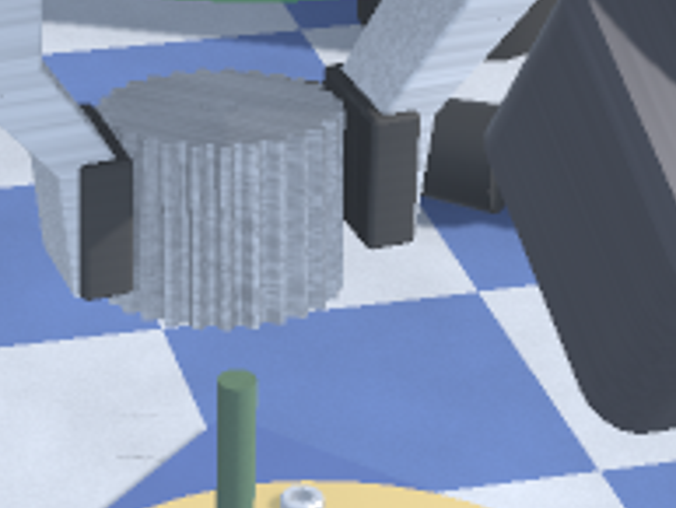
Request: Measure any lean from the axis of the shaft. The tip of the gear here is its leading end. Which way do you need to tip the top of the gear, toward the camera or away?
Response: toward

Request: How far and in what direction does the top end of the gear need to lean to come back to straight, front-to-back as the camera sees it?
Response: 7° toward the camera

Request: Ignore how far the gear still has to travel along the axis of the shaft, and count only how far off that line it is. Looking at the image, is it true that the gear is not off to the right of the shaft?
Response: Yes
